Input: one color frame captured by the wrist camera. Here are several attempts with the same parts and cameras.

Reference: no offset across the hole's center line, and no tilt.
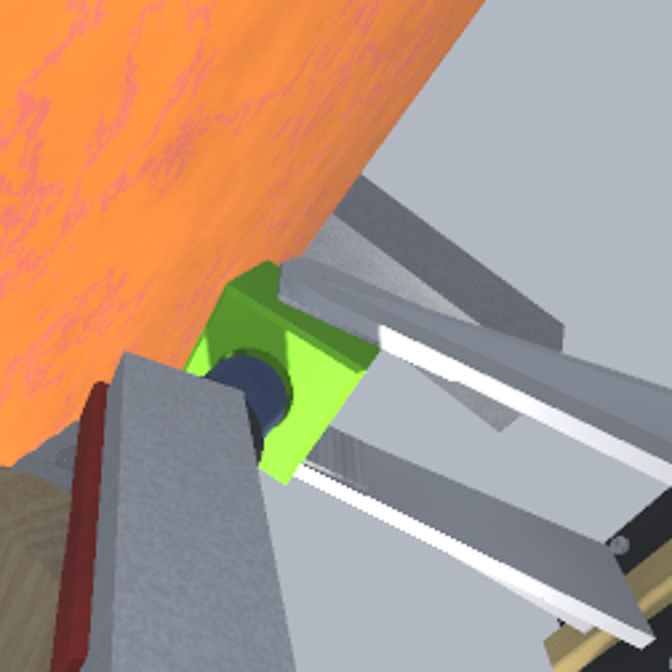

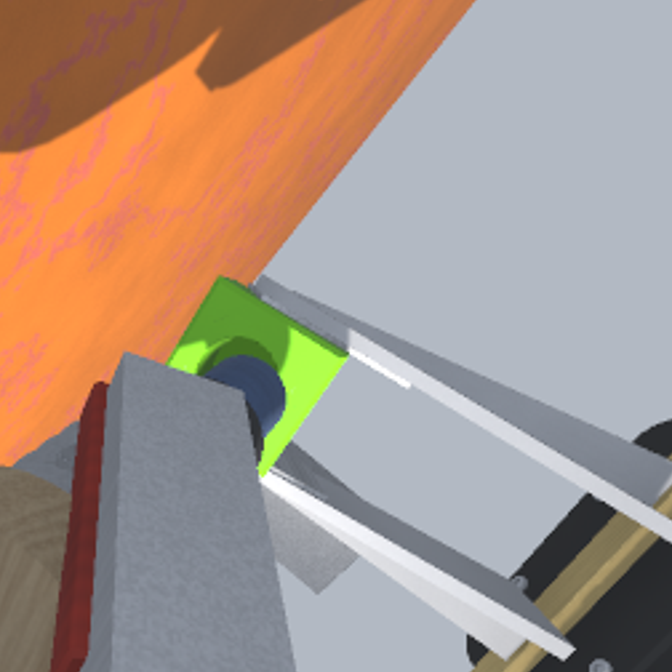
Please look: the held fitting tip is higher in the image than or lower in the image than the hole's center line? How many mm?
Lower, 2 mm

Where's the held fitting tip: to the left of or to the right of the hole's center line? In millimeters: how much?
Right, 3 mm
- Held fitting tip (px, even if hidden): [246, 394]

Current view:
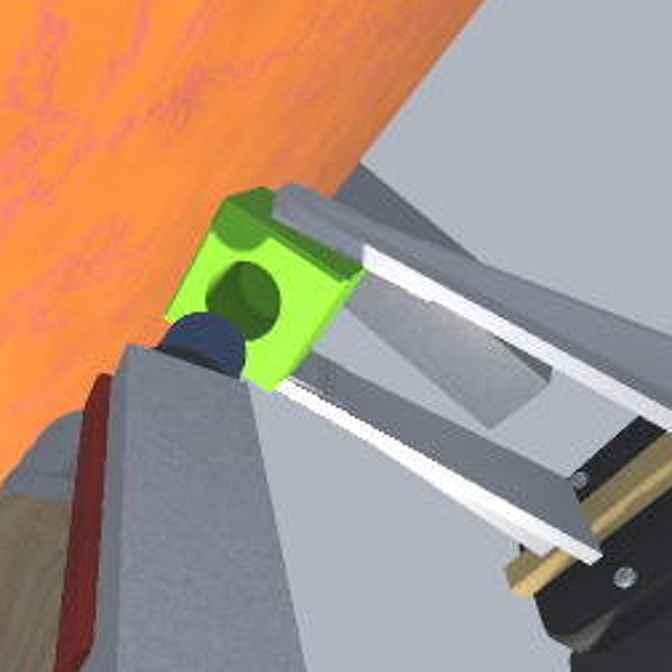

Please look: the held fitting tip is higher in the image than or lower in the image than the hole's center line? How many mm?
Lower, 5 mm

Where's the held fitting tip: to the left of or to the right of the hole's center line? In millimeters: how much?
Right, 1 mm
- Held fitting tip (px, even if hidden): [205, 349]

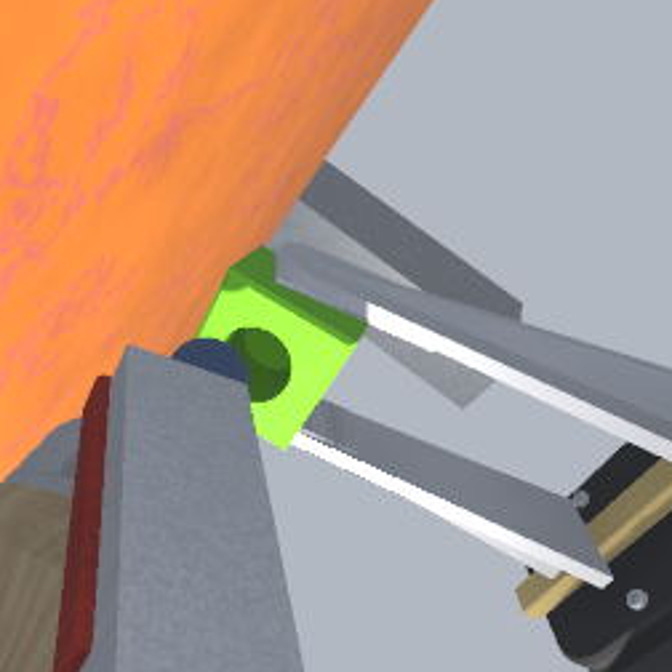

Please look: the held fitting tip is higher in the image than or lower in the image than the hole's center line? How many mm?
Higher, 3 mm

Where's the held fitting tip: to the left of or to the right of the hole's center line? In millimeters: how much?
Left, 4 mm
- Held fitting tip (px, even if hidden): [208, 375]

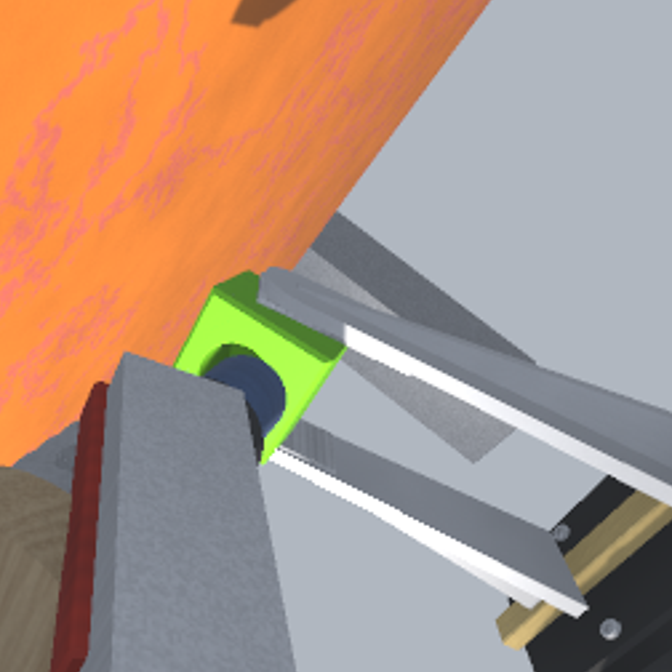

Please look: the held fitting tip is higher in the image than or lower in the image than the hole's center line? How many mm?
Higher, 5 mm

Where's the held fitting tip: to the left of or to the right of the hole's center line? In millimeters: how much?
Right, 10 mm
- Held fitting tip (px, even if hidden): [246, 394]

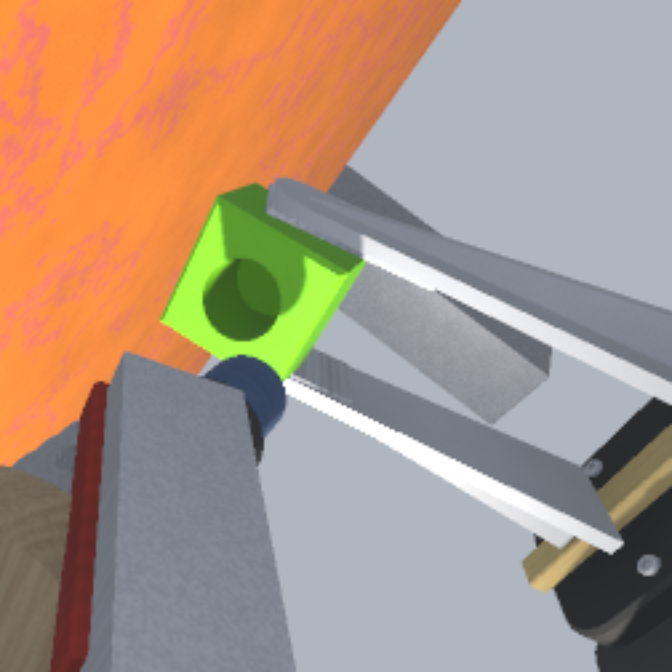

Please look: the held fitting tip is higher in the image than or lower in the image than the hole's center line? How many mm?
Lower, 14 mm

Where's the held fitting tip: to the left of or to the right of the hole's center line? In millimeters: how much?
Right, 9 mm
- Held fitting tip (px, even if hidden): [246, 394]

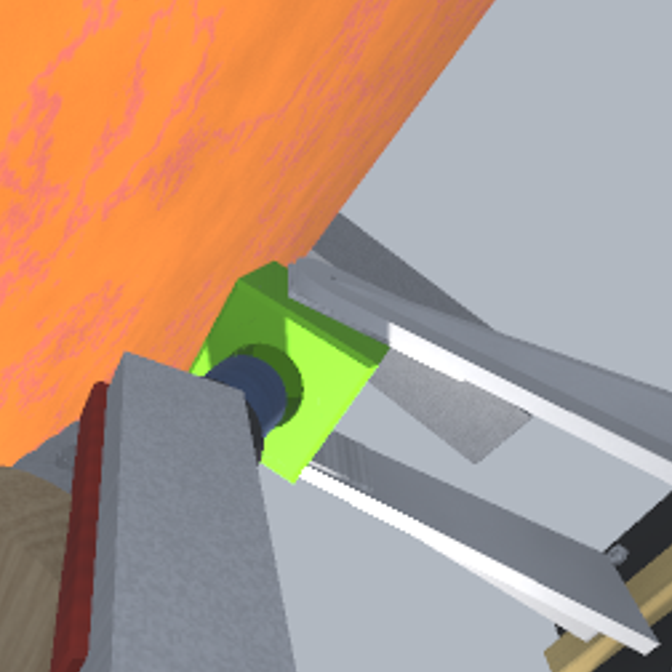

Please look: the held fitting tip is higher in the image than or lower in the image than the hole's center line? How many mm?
Lower, 1 mm

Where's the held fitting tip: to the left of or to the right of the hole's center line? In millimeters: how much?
Left, 2 mm
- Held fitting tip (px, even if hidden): [246, 394]

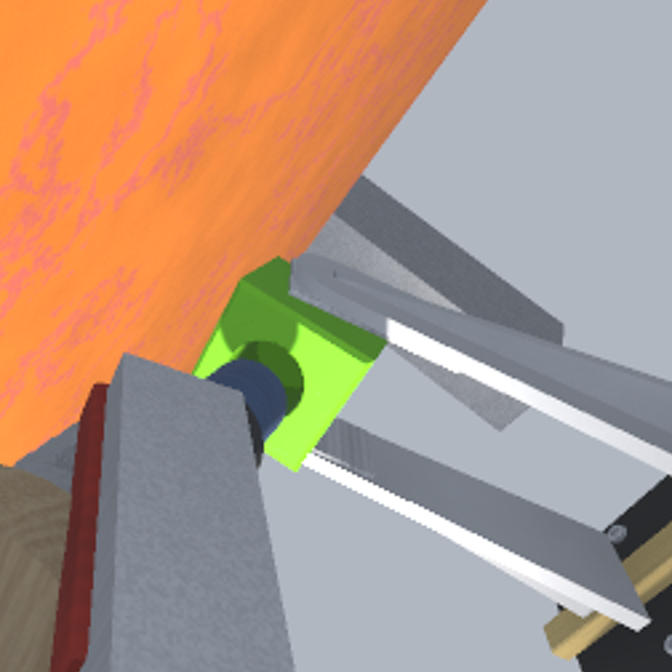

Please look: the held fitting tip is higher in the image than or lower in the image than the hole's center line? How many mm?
0 mm

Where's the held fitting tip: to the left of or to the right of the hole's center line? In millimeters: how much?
0 mm
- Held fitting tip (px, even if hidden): [247, 398]
